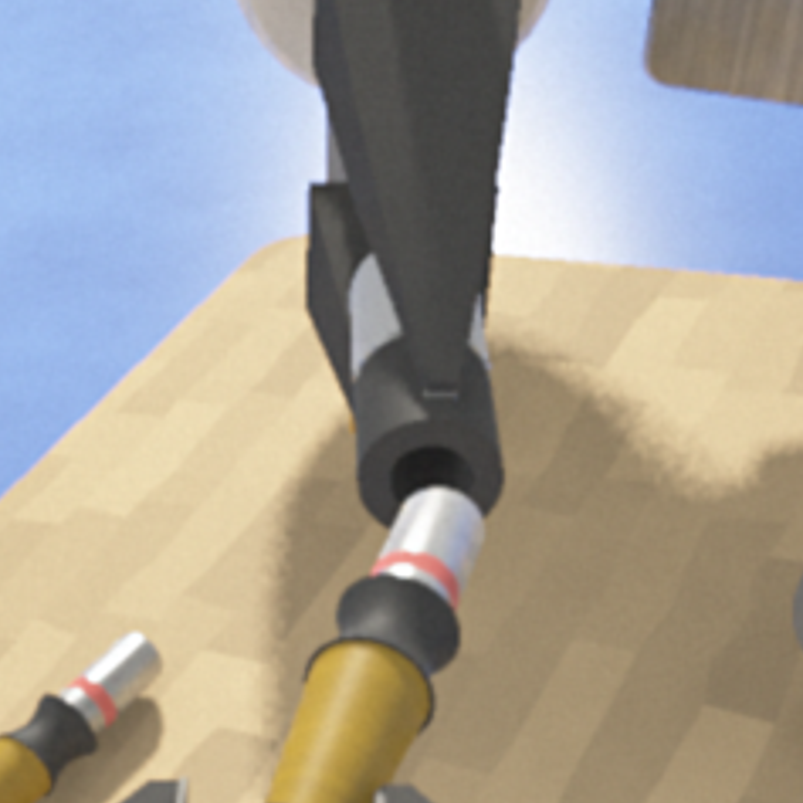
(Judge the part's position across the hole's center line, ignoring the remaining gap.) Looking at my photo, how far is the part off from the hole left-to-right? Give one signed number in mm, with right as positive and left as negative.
+1 mm

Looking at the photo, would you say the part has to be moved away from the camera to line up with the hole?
Yes

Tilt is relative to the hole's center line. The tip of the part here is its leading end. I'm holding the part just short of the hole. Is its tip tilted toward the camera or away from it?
Away from the camera.

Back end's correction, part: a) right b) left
a

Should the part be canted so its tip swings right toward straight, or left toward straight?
Left
